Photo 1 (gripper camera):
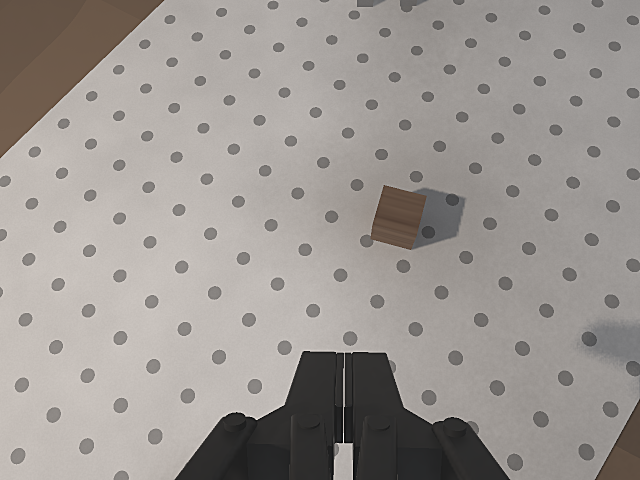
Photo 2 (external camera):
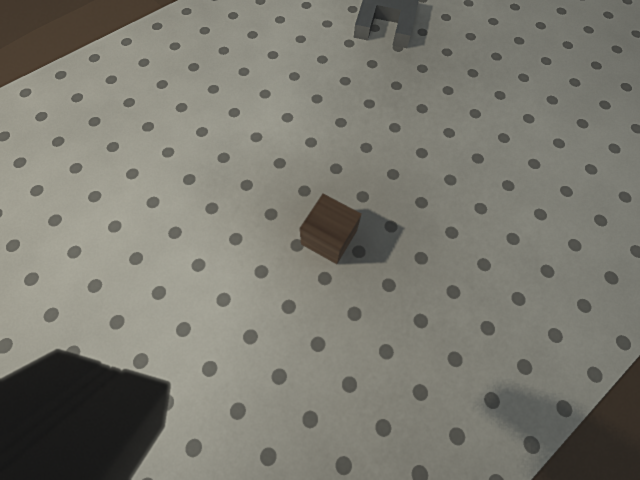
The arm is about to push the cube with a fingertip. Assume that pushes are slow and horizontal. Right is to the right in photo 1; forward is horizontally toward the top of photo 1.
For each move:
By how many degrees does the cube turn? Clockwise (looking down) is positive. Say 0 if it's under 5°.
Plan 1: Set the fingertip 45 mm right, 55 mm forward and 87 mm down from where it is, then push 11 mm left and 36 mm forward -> -48
